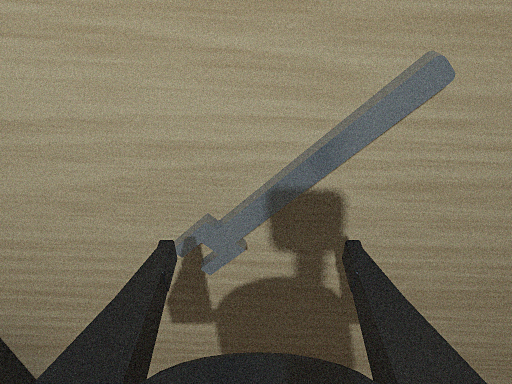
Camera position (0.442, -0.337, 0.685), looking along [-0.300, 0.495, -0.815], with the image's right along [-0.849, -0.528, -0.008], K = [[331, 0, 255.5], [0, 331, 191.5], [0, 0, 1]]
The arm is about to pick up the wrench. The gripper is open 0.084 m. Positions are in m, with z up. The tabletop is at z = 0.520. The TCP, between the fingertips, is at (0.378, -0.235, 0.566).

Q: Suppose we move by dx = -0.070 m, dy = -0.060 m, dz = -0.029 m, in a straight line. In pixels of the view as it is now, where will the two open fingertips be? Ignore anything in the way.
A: (348, 193) and (502, 193)

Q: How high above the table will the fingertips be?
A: 0.016 m

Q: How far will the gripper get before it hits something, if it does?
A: All the way

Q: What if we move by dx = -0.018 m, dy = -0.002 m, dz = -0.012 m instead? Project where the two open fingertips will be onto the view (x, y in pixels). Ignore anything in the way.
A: (212, 244) and (366, 245)

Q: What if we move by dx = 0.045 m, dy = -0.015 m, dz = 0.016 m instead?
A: (78, 213) and (287, 213)

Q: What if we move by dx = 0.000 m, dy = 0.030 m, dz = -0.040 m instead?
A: (169, 233) and (299, 234)

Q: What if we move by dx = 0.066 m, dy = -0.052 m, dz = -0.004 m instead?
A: (72, 90) and (296, 90)

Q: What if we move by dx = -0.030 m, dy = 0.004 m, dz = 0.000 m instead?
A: (224, 275) and (381, 275)

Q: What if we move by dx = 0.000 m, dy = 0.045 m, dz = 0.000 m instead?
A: (143, 297) and (290, 297)
